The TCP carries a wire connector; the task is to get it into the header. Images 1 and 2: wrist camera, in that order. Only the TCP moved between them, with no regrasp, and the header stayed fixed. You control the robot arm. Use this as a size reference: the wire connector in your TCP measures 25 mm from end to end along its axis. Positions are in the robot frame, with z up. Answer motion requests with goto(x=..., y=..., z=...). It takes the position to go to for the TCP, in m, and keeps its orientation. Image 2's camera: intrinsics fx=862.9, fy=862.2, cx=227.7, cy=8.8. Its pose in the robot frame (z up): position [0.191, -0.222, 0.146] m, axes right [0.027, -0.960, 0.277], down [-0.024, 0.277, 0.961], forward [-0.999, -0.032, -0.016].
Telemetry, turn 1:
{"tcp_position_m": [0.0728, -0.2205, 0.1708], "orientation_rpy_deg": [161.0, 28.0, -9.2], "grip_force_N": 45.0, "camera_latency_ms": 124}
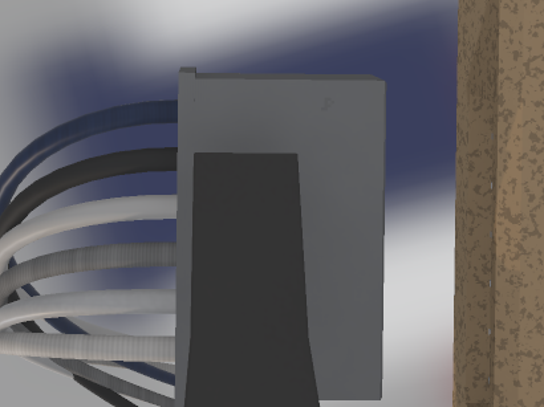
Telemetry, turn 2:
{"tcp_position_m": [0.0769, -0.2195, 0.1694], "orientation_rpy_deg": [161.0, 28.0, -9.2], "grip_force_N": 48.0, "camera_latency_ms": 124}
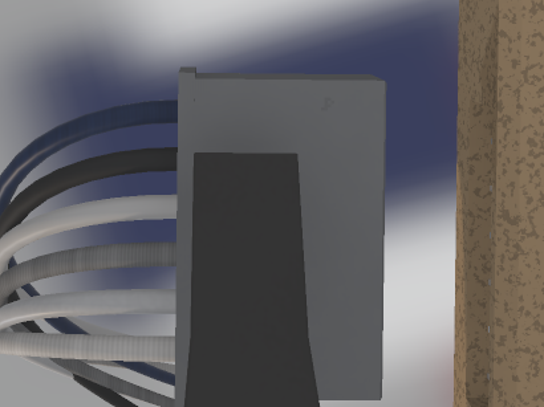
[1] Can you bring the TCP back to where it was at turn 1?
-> goto(x=0.0728, y=-0.2205, z=0.1708)
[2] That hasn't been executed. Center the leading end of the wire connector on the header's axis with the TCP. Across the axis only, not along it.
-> goto(x=0.0766, y=-0.2185, z=0.1728)
